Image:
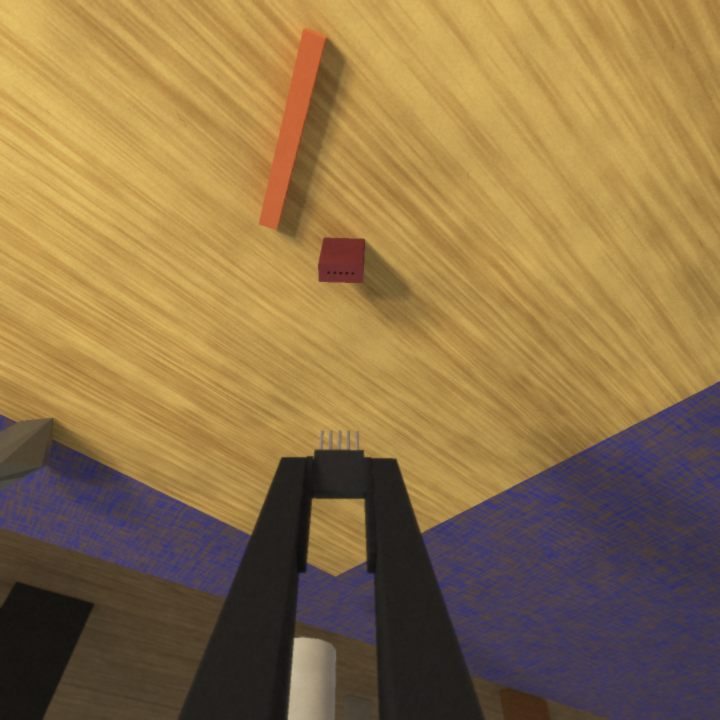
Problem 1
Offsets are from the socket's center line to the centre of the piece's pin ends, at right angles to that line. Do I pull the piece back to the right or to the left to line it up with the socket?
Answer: left
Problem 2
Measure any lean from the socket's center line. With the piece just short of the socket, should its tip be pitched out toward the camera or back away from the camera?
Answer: Back away from the camera
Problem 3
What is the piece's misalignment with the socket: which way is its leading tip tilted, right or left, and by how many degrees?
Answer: Left, 3 degrees
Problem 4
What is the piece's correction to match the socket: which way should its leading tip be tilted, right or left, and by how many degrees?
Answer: Right, 3 degrees
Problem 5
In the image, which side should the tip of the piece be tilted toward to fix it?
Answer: Right
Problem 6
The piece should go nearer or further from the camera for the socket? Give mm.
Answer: Nearer, 5 mm.
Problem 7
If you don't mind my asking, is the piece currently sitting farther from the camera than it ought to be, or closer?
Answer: farther
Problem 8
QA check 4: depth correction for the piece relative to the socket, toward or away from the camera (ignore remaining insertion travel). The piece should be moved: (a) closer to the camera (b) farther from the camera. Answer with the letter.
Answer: a
